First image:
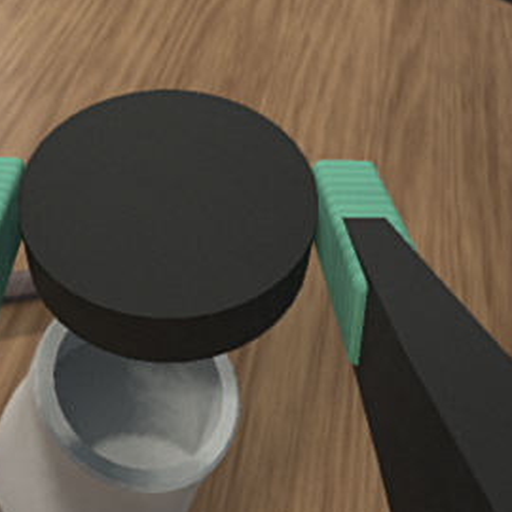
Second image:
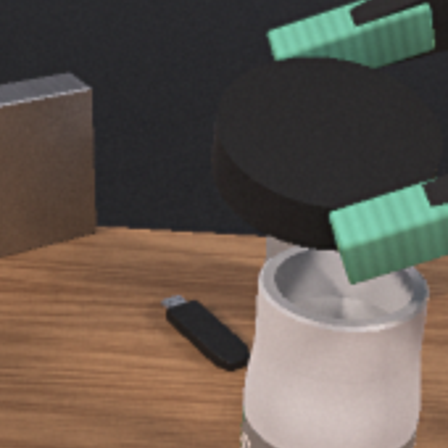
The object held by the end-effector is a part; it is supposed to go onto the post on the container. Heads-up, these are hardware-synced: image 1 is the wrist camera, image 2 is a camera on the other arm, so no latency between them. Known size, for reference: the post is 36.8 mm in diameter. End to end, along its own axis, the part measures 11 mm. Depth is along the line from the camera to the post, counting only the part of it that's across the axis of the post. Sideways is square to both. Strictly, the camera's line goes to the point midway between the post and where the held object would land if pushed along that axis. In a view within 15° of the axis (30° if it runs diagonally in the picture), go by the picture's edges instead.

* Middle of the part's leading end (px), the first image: [167, 236]
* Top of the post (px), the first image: [140, 379]
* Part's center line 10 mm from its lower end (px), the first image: [167, 193]
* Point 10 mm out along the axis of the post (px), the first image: [156, 350]
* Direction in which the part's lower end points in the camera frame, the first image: [0.01, 0.73, 0.68]
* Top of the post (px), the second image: [344, 281]
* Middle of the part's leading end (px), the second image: [320, 171]
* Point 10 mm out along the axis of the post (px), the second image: [348, 240]
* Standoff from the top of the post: 28.4 mm
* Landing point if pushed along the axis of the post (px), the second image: [309, 294]
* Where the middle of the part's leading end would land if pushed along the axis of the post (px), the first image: [120, 330]

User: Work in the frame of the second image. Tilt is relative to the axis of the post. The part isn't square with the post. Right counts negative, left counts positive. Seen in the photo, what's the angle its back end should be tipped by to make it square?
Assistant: 5°

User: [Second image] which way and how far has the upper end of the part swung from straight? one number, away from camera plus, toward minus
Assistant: -16°

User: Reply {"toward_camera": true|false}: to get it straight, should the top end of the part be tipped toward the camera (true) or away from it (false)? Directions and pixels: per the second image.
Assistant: {"toward_camera": false}

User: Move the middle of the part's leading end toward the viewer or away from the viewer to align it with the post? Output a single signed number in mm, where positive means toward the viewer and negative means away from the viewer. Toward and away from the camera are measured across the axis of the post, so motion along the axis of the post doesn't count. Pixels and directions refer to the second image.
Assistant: -6.6

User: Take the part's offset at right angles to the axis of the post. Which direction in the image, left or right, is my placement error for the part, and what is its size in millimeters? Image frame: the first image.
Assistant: Left, 7.1 mm

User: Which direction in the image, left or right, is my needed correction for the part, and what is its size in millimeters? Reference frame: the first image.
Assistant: Right, 7.1 mm
